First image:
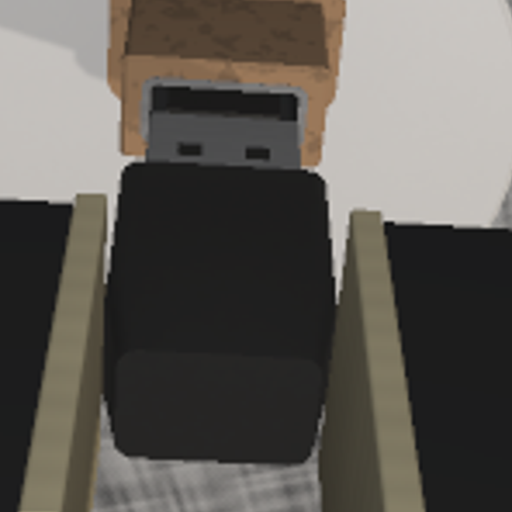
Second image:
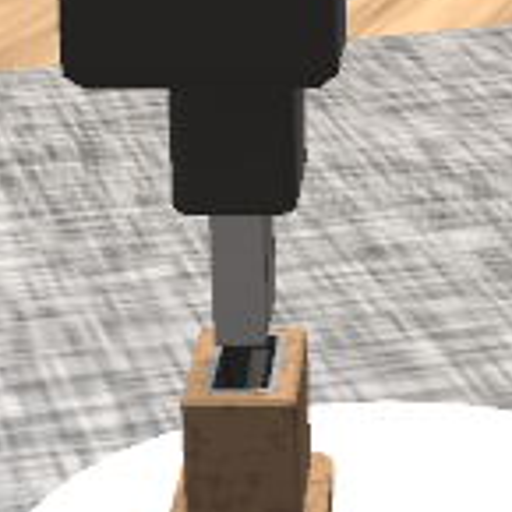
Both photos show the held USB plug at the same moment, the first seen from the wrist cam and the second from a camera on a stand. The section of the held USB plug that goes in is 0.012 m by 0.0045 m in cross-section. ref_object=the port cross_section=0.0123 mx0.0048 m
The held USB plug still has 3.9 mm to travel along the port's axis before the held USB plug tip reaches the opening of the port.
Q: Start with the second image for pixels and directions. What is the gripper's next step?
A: It's lined up and straight, so guide it straight in.

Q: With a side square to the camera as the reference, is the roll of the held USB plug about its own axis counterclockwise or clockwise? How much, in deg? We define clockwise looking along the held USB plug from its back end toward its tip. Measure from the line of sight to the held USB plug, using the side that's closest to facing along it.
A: 5° clockwise
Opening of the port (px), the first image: (223, 114)
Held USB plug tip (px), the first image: (222, 139)
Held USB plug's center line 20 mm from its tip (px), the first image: (219, 283)
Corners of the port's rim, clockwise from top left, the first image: (150, 84), (299, 94), (294, 144), (148, 135)
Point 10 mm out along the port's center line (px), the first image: (222, 177)
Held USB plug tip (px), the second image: (245, 320)
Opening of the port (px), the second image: (245, 362)
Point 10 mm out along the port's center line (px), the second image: (242, 253)
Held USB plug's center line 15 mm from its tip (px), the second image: (240, 155)
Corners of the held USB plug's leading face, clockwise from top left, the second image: (225, 296), (276, 295), (266, 346), (213, 346)
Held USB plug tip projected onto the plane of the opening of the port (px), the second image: (247, 362)
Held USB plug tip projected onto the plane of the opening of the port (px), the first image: (223, 116)
